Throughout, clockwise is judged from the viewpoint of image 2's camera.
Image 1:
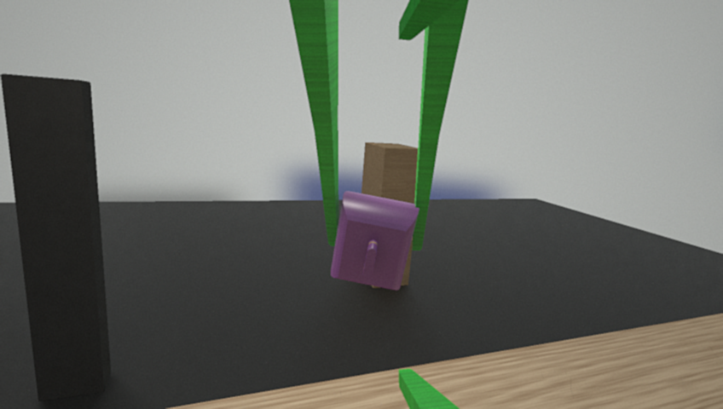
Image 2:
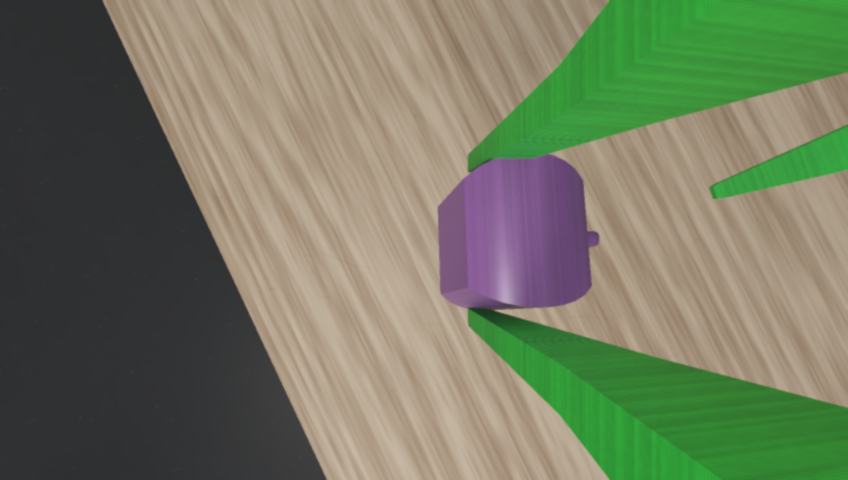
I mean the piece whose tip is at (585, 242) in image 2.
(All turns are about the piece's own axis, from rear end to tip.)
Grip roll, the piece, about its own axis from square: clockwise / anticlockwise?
anticlockwise
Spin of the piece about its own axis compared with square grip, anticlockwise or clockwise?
anticlockwise
